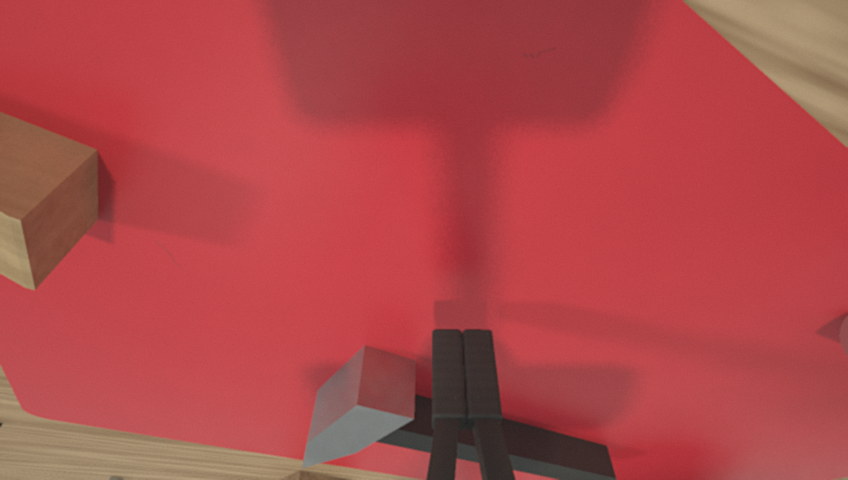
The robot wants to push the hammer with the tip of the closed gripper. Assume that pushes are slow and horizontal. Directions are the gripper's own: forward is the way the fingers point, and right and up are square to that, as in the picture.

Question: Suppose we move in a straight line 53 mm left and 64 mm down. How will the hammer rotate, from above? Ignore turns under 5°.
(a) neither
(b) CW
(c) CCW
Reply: c
